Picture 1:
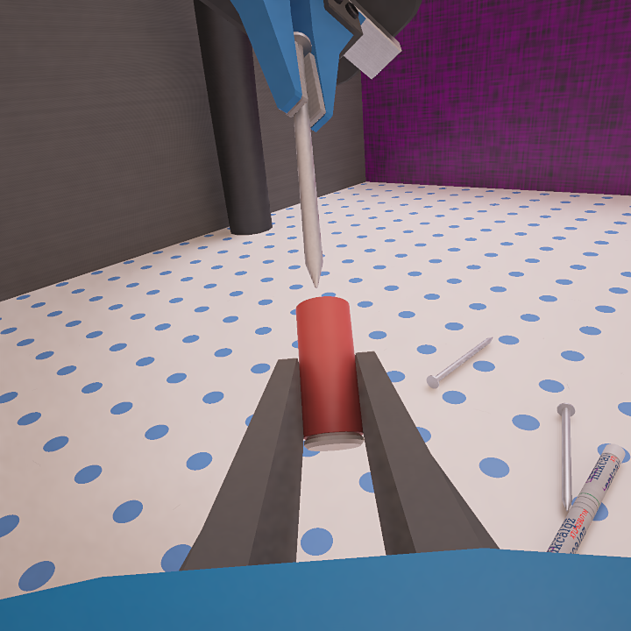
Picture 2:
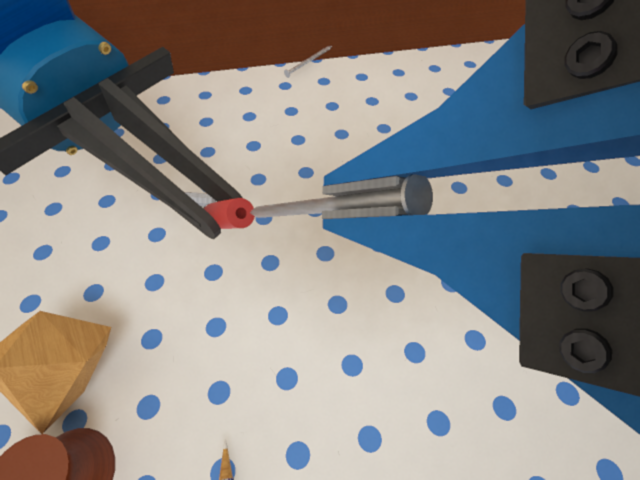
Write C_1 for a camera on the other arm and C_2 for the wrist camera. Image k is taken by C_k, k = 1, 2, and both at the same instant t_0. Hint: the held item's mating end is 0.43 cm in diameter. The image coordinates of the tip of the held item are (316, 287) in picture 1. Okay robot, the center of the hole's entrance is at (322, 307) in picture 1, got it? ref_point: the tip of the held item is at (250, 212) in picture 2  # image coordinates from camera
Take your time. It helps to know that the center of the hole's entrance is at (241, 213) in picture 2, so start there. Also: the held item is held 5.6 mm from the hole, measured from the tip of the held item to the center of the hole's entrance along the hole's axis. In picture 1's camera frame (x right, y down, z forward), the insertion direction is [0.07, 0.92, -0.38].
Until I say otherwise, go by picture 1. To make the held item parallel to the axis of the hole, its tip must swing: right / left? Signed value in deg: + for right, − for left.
0
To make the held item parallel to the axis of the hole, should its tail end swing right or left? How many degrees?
0°
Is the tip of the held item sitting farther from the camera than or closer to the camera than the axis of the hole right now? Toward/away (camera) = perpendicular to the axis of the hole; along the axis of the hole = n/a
Farther
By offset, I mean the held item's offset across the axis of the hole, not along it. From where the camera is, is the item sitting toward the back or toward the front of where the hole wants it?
back
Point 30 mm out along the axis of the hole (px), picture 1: (313, 197)
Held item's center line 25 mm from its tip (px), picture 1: (308, 198)
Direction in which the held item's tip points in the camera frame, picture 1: [0.08, 0.92, -0.39]
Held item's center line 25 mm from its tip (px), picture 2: (284, 209)
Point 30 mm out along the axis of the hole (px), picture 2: (279, 209)
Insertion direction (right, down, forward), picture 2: [-0.59, -0.01, 0.80]
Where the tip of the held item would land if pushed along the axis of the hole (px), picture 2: (244, 213)
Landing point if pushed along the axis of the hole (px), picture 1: (318, 309)
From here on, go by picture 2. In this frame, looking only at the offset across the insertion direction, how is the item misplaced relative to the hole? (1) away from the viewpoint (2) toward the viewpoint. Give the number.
1
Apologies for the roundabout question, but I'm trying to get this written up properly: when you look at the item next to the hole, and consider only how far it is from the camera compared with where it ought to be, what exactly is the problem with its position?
It's too far from the camera
